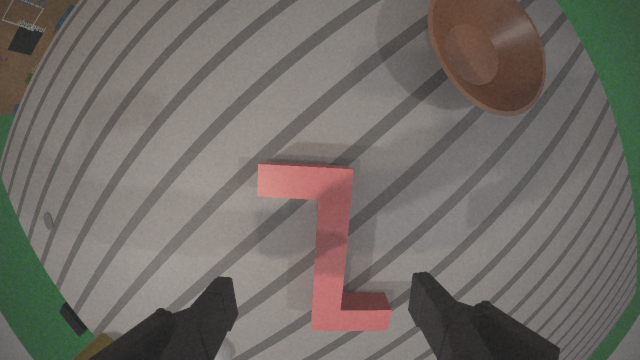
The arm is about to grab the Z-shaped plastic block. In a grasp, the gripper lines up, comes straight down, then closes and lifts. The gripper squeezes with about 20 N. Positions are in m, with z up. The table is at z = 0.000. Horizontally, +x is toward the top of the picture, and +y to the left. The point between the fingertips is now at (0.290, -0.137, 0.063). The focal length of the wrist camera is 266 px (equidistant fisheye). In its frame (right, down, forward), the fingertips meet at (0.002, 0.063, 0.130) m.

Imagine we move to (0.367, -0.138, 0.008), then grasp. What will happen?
It slips out as the fingers close.

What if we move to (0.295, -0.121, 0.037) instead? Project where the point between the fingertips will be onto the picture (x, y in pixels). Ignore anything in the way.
(296, 268)

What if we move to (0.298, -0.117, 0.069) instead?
(284, 290)
